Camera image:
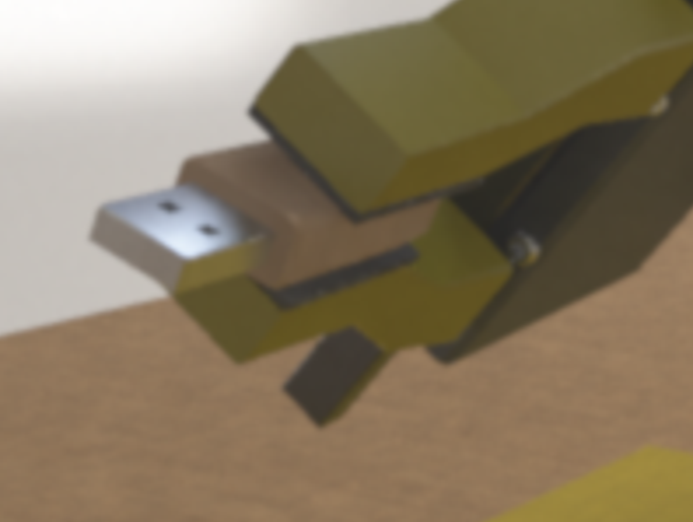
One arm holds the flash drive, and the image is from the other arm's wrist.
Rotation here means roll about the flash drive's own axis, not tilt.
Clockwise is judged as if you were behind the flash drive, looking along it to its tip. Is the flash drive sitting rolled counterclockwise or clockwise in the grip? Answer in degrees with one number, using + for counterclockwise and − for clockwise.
-17

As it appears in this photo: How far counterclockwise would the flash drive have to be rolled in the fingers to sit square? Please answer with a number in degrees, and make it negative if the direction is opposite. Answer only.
-17

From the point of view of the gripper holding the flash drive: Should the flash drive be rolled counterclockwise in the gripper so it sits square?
Yes
